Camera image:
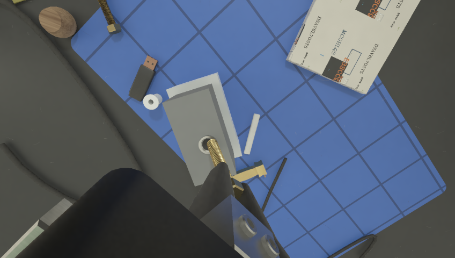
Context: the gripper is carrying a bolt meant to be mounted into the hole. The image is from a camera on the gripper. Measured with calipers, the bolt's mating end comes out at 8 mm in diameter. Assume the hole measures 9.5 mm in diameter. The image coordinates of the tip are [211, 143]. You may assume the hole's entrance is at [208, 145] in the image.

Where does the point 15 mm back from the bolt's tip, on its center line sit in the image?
[216, 155]
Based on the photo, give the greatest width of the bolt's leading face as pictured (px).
10 px
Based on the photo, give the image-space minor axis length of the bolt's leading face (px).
8 px
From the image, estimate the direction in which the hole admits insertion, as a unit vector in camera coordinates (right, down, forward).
[-0.01, -0.27, 0.96]
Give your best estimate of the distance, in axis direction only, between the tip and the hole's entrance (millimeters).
4.1 mm
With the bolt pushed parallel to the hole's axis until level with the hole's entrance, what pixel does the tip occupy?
[212, 141]
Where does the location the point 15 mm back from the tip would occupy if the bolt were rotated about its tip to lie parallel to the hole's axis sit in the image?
[210, 151]
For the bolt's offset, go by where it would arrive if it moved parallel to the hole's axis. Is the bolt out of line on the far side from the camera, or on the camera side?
On the camera side, 3.5 mm.
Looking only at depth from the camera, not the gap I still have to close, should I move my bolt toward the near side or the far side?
Toward the far side.
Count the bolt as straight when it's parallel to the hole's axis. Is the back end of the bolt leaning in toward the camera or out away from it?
away
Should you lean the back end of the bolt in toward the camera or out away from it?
toward
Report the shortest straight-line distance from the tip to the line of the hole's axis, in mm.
4.4 mm
